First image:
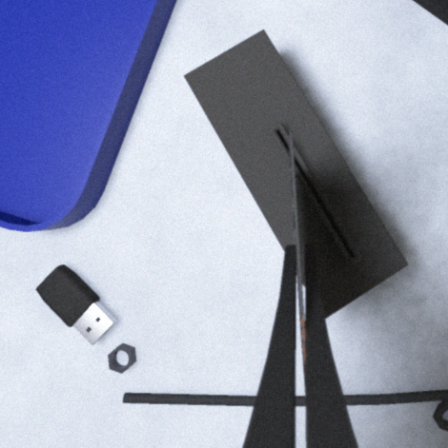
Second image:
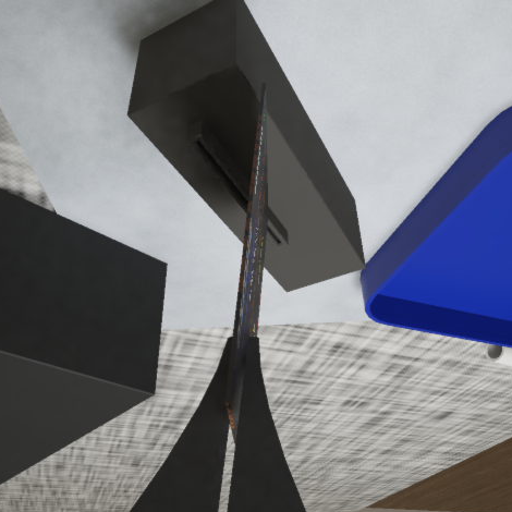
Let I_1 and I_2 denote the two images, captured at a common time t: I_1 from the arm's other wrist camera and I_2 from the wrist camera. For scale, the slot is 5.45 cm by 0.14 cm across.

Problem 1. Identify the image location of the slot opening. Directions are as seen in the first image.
(314,192)
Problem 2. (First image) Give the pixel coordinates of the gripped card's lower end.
(296,248)
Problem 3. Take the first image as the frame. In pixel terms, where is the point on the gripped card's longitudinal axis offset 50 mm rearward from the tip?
(297,251)
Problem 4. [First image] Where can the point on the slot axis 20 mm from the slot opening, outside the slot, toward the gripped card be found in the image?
(310,191)
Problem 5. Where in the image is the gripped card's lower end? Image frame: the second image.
(265,158)
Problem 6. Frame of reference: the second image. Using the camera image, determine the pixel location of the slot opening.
(243,199)
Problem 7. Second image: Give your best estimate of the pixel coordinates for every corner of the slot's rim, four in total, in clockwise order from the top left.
(197,145), (201,144), (280,242), (276,243)
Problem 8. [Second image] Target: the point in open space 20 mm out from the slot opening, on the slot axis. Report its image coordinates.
(243,246)
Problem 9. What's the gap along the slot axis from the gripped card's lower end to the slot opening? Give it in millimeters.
2 mm
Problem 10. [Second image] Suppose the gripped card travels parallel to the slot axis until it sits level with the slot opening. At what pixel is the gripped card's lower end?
(265,154)
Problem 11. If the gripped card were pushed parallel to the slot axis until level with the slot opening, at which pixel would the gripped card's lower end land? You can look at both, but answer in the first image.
(296,248)
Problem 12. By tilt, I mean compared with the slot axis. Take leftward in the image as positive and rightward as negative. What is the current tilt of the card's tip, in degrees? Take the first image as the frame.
5.4°
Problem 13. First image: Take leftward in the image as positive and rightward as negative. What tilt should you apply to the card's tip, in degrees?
-5.4°
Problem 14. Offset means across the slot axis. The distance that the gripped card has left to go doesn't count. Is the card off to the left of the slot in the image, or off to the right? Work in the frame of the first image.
It's off to the left.
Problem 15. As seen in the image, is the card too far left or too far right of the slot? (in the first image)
Too far left
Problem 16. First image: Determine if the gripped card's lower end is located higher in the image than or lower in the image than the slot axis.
Lower
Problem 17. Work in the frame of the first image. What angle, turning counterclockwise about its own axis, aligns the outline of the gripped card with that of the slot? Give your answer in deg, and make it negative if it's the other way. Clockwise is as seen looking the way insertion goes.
26.8
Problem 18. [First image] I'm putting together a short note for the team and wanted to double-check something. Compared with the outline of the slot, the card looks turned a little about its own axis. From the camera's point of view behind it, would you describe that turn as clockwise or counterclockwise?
Clockwise
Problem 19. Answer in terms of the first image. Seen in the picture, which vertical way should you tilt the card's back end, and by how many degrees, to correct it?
Down, 3.5°
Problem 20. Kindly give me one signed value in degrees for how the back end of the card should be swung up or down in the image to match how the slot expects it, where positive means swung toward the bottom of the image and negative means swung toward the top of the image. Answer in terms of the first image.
+3.5°
